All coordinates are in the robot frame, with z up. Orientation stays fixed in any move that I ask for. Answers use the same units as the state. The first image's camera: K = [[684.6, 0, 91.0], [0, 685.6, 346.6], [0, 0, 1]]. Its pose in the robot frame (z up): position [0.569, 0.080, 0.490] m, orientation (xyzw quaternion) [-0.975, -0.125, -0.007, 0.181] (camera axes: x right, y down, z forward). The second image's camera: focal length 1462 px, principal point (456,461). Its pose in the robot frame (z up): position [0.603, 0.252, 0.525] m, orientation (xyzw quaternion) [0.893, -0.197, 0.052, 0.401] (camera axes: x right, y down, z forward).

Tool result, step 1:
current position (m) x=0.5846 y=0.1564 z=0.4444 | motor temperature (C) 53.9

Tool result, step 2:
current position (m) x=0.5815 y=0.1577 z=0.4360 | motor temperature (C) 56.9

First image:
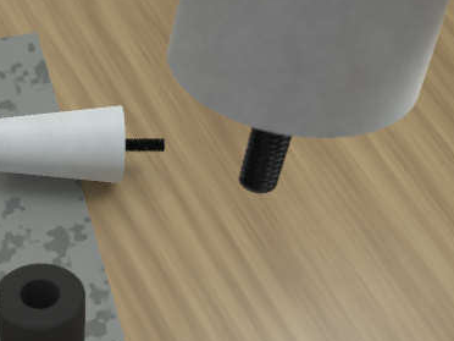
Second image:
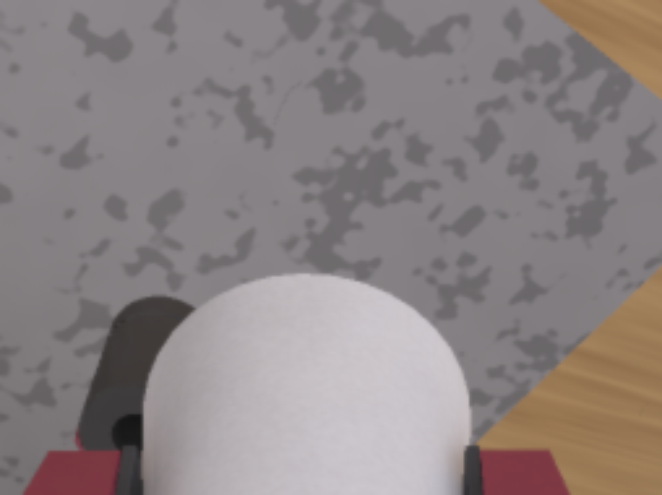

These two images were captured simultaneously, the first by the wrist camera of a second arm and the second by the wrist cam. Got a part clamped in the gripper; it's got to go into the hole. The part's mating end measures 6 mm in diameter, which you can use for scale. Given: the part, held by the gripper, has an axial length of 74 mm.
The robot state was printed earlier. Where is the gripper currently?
x=0.5815 y=0.1577 z=0.4360

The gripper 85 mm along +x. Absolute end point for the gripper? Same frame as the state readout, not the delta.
x=0.6665 y=0.1577 z=0.4360
